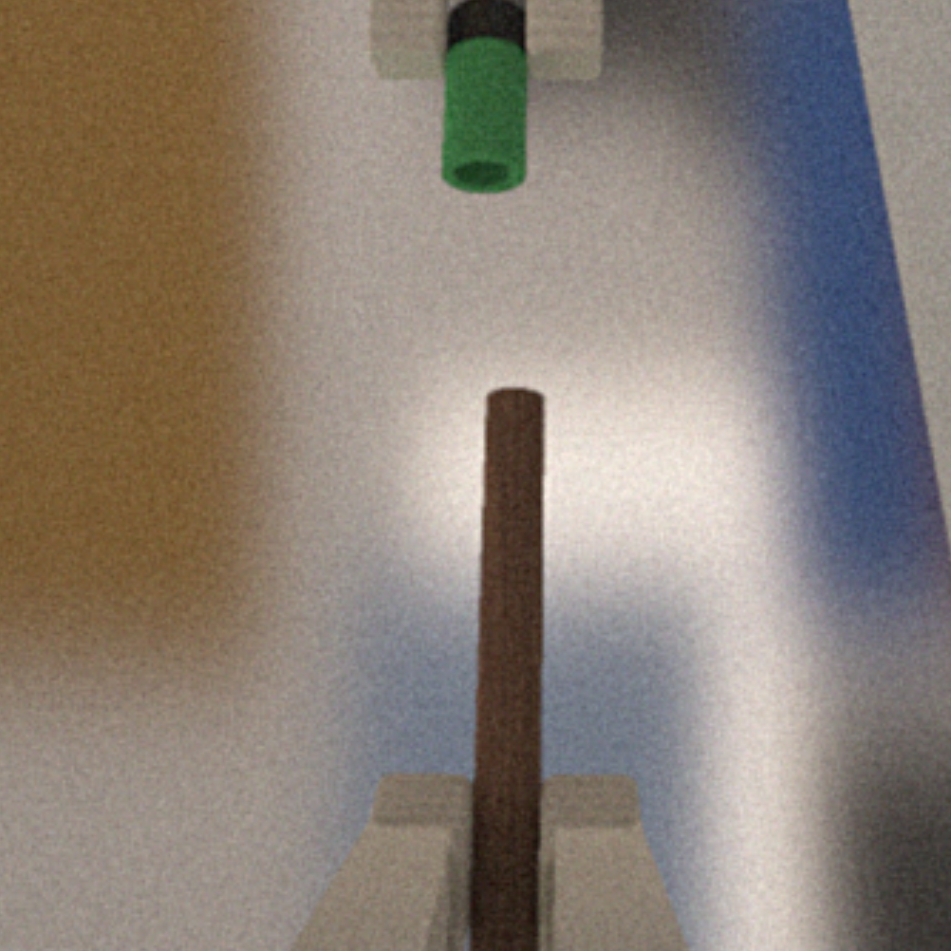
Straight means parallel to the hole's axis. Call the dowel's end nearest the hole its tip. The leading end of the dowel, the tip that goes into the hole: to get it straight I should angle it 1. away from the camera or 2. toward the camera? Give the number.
2
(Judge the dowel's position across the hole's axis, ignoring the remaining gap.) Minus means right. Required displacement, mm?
4.3 mm
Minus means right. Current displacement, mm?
-4.3 mm
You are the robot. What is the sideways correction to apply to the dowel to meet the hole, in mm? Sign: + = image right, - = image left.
-4.3 mm
